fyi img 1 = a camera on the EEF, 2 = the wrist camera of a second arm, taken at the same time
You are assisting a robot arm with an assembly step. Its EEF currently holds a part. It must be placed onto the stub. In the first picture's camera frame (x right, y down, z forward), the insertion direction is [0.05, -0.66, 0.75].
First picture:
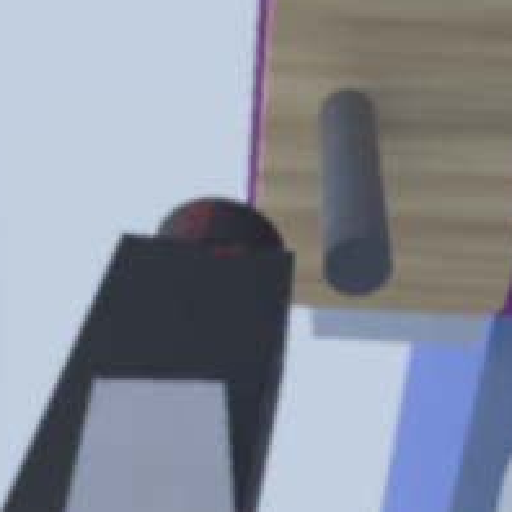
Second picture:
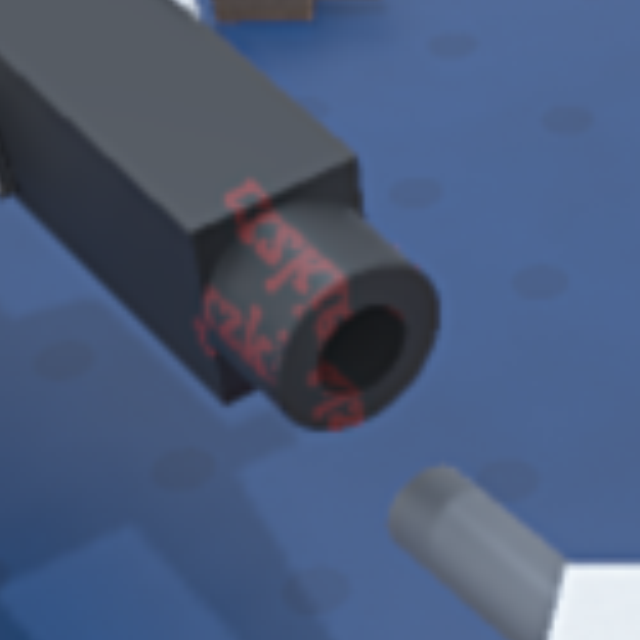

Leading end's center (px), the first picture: [219, 257]
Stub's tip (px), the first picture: [357, 267]
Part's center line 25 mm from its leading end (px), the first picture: [188, 361]
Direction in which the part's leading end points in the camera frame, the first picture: [0.16, -0.65, 0.75]
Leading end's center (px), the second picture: [361, 351]
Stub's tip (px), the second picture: [427, 507]
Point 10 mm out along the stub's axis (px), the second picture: [370, 459]
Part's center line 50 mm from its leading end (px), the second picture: [78, 89]
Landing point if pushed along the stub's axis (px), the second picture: [383, 368]
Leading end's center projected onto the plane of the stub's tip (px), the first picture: [220, 245]
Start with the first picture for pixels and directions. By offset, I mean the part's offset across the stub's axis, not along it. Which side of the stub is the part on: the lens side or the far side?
the lens side
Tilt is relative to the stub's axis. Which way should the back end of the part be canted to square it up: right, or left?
It should be canted right.
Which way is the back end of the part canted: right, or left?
It's canted left.
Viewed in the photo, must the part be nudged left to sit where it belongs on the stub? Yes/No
No
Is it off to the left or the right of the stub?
left
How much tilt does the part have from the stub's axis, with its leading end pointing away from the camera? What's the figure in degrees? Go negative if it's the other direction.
0
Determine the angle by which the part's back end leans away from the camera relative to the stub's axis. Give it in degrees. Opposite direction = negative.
0
